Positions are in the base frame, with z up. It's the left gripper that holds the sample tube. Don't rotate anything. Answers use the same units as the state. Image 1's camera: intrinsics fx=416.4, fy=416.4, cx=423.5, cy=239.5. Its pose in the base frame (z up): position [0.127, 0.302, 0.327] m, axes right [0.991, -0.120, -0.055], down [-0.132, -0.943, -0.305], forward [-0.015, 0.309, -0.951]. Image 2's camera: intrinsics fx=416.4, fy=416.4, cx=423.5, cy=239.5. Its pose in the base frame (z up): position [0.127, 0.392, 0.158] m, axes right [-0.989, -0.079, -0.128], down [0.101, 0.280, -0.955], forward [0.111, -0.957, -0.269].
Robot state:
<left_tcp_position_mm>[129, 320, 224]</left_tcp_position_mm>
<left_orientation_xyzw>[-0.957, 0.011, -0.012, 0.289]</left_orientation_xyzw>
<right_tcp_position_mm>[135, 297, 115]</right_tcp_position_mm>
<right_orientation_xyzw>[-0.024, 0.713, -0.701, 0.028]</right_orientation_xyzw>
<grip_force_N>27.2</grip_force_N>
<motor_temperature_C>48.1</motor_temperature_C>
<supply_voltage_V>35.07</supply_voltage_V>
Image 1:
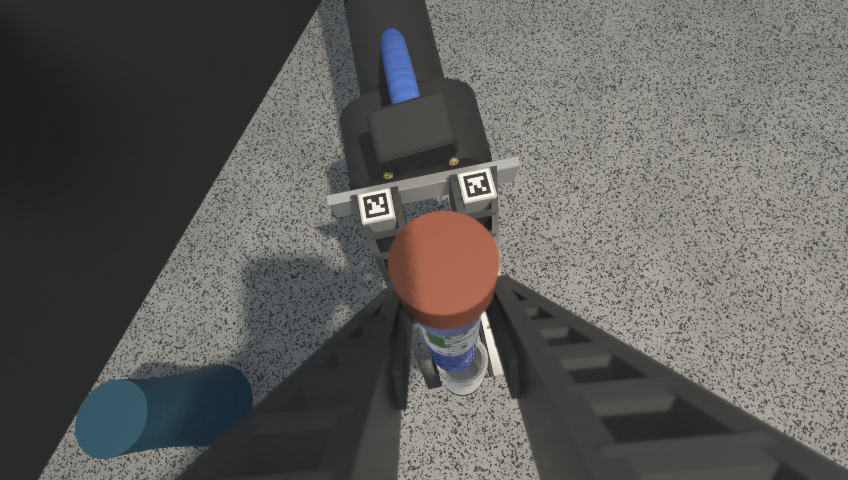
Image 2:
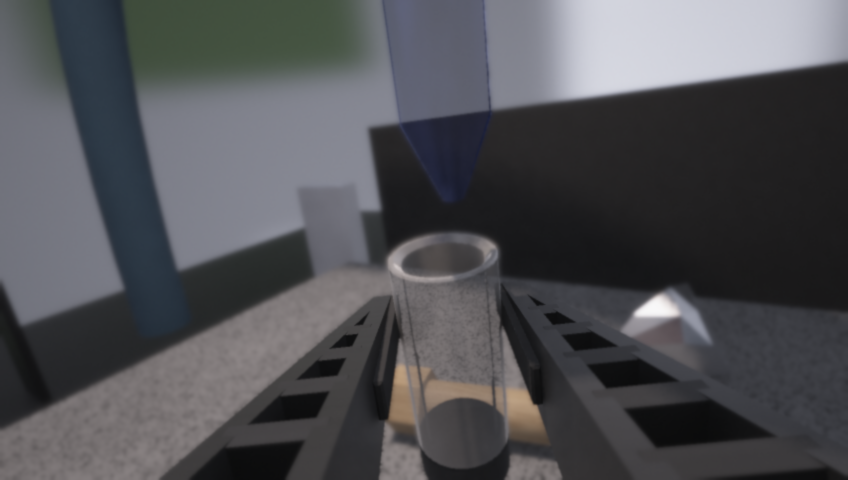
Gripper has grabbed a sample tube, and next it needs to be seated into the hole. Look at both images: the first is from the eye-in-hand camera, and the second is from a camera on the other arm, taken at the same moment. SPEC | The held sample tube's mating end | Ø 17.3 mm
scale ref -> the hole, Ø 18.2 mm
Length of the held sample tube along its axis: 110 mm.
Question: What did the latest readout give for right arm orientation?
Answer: [-0.024, 0.713, -0.701, 0.028]

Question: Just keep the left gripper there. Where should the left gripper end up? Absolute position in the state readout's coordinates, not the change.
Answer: [129, 320, 224]

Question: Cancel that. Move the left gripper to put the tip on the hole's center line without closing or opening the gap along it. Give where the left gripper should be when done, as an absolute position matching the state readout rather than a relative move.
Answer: [133, 320, 224]
